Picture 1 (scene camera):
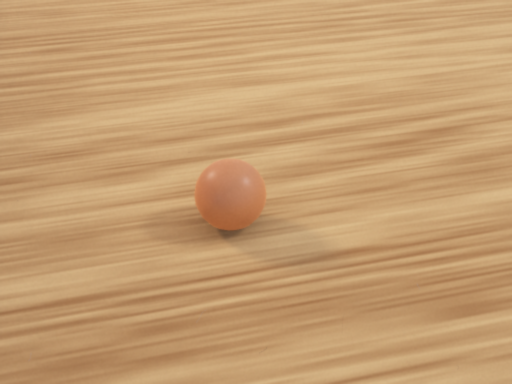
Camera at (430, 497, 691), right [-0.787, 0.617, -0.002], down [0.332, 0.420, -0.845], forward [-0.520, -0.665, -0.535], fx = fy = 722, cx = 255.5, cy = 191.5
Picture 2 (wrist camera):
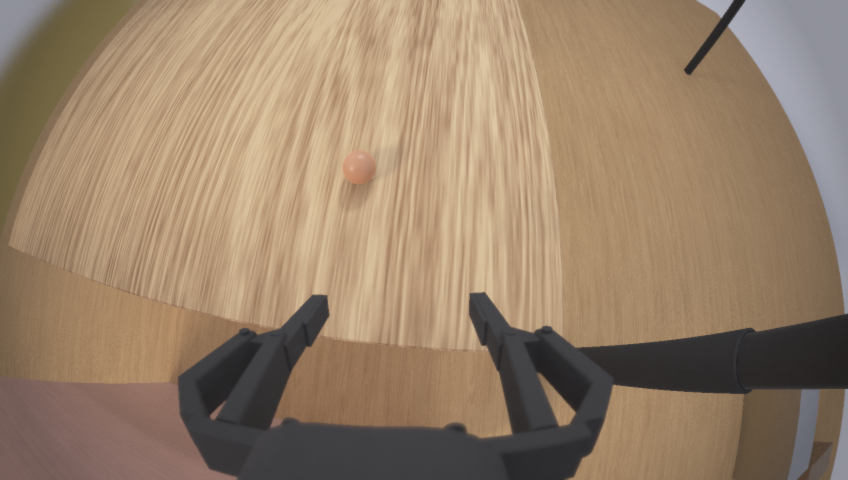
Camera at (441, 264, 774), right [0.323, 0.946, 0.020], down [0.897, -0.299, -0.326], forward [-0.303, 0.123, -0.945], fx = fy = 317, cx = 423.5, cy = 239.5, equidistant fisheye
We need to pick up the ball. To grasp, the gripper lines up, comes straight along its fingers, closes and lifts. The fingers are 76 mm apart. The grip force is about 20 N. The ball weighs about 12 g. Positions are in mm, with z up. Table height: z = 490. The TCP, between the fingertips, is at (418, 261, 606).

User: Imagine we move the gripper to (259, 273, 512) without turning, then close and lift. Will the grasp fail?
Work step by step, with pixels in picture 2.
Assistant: Open fingertips: (331, 160) and (406, 157)
Their height above the table: 22 mm
Way in: clear.
The fingers overlap it by 16 mm from their tips.
Width at the pads: 32 mm
Once gripped, the pads press on it about 10° from head-on.
Weight: about 12 g
Center of mass: (359, 167)
The pads can hold that.
Answer: No.

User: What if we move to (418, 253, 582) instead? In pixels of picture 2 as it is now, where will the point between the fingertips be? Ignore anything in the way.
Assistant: (386, 314)

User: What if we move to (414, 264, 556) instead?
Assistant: (405, 307)

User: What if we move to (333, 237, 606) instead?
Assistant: (321, 186)

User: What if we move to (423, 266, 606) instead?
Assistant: (409, 312)

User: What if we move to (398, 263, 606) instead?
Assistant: (389, 270)

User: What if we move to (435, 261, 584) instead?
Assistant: (409, 338)

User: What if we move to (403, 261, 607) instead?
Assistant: (389, 280)
